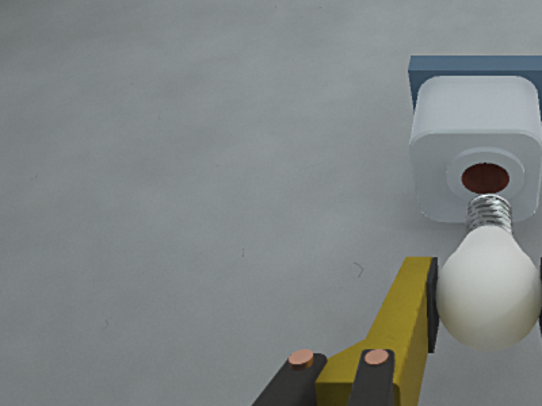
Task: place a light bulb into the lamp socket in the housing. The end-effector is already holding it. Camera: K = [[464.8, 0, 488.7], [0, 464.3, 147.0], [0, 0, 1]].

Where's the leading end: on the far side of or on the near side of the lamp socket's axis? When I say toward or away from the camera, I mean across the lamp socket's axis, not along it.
Far side
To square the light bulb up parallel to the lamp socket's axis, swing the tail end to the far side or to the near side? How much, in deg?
Far side, 9°
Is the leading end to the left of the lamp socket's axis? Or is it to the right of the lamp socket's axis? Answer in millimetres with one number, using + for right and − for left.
1.4
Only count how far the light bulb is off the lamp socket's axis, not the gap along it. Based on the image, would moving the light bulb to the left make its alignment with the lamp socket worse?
No
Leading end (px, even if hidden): (489, 209)
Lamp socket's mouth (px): (485, 179)
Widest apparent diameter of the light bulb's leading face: 42 px
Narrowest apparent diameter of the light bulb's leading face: 31 px
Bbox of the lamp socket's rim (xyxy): [461, 162, 509, 194]
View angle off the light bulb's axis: 43°
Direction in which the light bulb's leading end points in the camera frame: [0.00, -0.58, 0.81]
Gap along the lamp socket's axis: 11.7 mm
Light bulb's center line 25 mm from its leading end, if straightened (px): (489, 270)
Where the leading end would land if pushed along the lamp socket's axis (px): (489, 185)
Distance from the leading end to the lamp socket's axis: 3.7 mm
